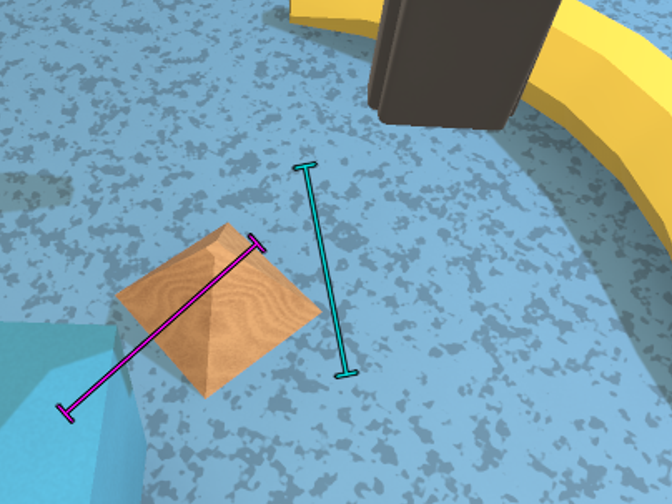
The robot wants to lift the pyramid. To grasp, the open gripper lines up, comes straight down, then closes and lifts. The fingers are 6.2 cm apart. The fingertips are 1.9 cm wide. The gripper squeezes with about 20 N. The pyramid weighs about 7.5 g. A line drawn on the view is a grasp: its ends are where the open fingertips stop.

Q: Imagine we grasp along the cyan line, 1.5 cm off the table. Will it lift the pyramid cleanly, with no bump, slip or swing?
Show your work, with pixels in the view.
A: Open fingertips: (305, 166) and (346, 374)
Way in: clear.
Between the pads: nothing. They close 0.6 cm to the side of it.
Answer: No
